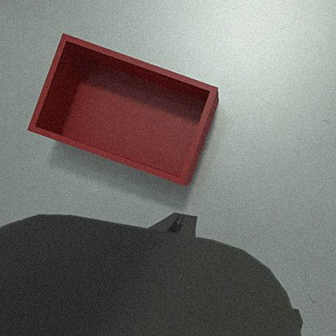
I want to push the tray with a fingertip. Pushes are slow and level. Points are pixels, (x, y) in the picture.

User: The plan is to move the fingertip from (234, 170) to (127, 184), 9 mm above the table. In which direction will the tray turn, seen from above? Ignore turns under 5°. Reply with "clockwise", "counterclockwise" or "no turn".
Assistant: clockwise
